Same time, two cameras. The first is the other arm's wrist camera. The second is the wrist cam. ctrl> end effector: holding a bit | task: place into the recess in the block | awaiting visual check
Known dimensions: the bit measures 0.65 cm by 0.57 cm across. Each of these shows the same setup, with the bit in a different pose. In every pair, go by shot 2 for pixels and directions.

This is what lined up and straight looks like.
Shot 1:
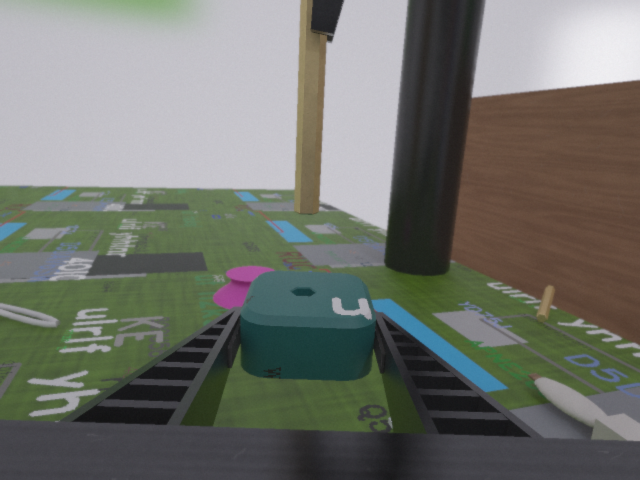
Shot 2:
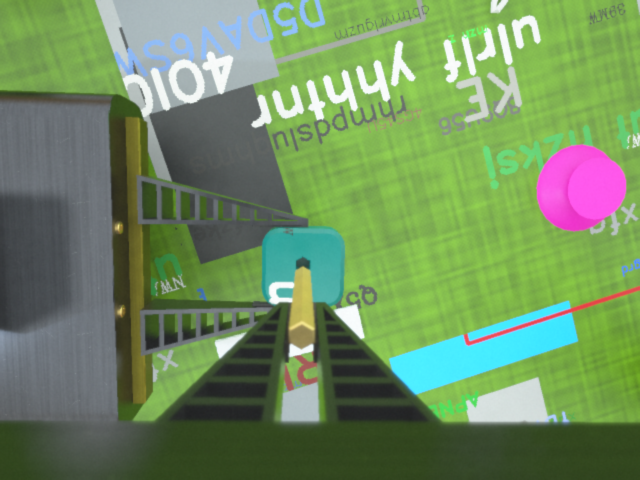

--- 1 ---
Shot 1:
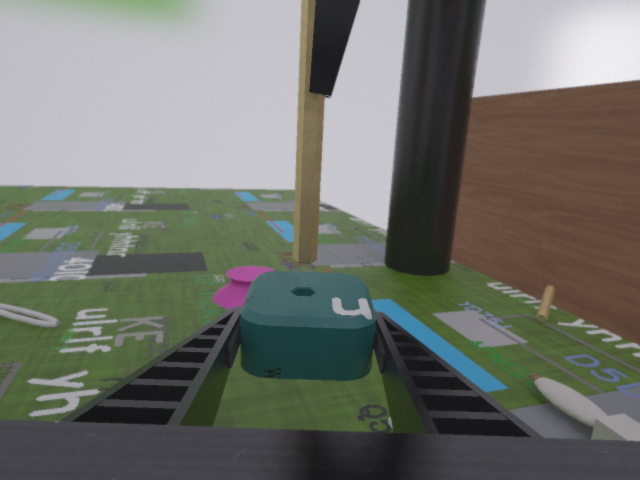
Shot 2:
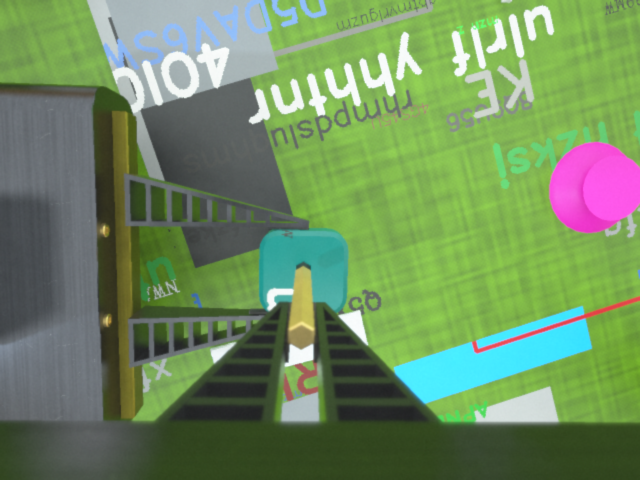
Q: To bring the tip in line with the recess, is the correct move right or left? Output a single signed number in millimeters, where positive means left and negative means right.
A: -0.1

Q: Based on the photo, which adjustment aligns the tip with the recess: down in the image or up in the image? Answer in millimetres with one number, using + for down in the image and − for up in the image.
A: 0.0
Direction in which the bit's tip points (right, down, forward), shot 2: [-0.03, -0.12, 0.99]
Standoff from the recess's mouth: 8.9 mm

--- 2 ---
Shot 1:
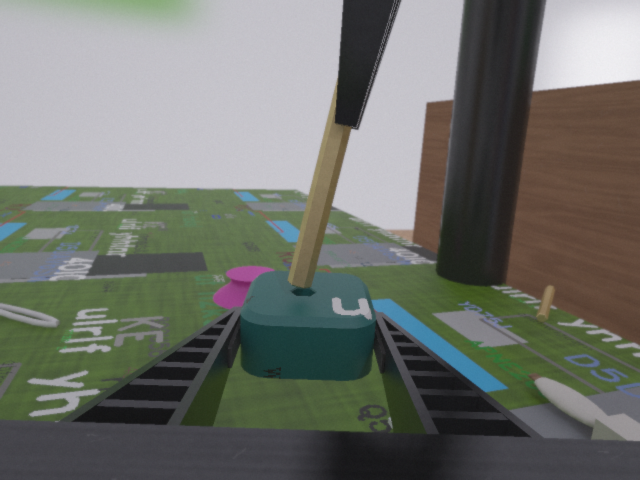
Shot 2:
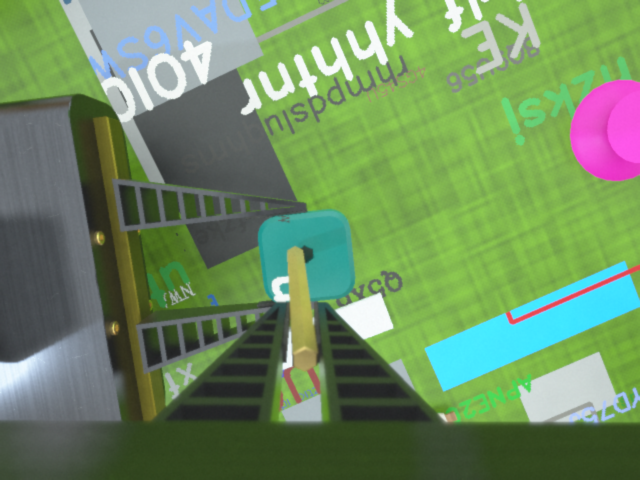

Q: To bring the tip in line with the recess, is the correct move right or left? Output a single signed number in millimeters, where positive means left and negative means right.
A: -3.6

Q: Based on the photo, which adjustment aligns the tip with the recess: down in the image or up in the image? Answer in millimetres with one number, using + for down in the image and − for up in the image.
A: 0.8
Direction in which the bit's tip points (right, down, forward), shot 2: [-0.08, -0.30, 0.95]
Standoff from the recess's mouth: 3.2 mm

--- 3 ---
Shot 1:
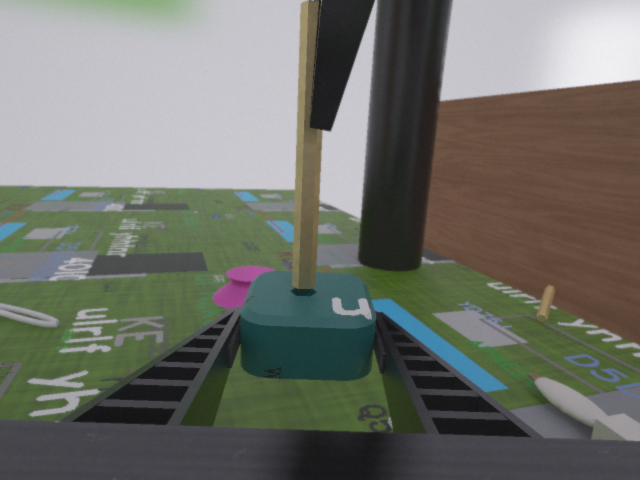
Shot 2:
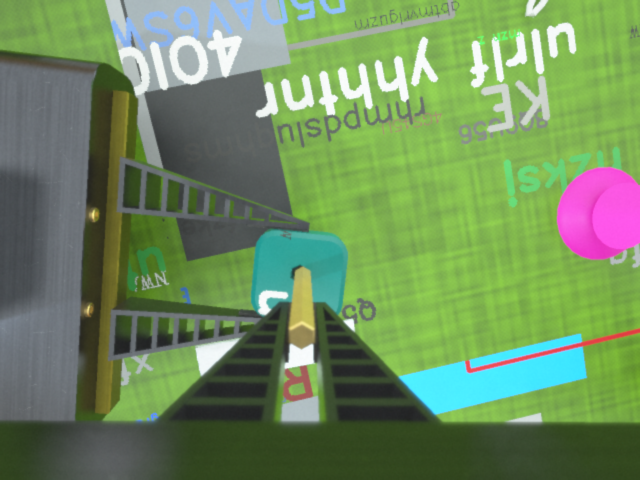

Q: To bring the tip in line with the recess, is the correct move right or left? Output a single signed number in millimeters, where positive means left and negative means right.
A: 1.3

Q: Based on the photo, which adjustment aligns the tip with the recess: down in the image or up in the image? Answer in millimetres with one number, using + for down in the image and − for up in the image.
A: -0.1
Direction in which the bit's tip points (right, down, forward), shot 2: [-0.04, -0.11, 0.99]
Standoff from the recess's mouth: 0.9 mm

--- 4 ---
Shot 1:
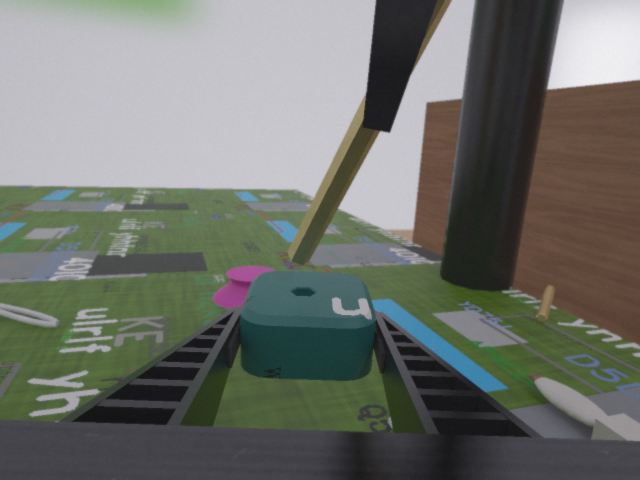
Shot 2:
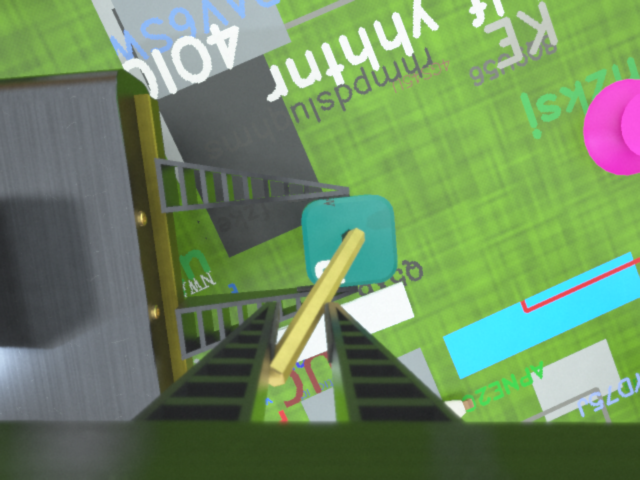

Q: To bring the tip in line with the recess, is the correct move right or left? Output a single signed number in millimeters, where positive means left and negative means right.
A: 1.8

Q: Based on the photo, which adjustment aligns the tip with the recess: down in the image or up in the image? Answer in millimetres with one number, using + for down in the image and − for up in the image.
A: 2.1
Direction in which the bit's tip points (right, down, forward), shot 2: [0.35, -0.47, 0.81]
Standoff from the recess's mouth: 9.1 mm

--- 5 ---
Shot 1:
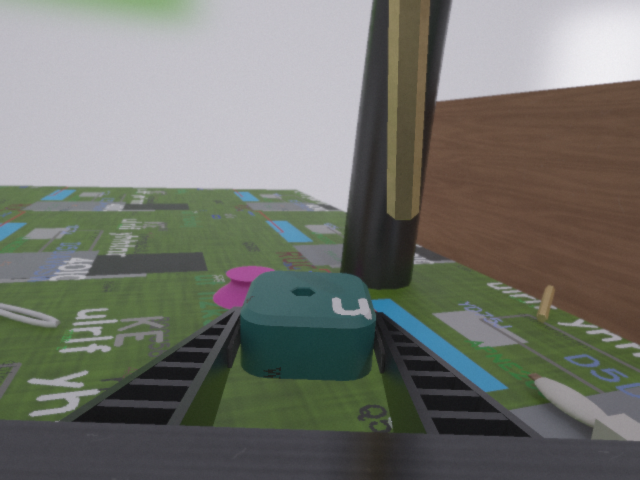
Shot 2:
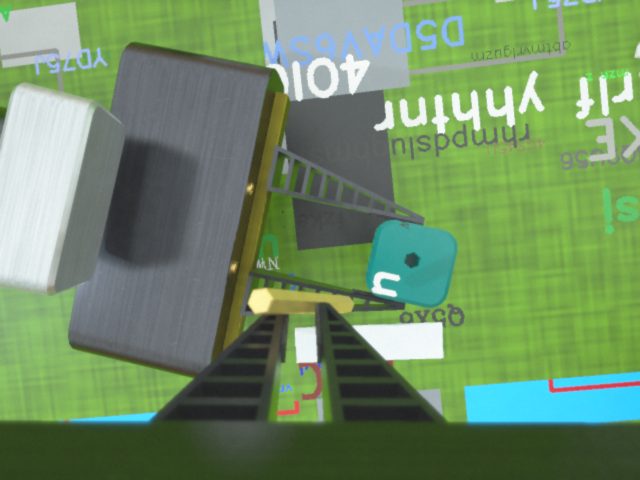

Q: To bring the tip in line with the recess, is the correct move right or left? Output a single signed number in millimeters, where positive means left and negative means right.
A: -27.3

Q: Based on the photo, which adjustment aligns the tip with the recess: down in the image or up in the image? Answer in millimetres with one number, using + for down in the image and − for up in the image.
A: -14.9
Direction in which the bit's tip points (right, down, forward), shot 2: [0.33, 0.15, 0.93]
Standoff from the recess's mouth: 27.6 mm
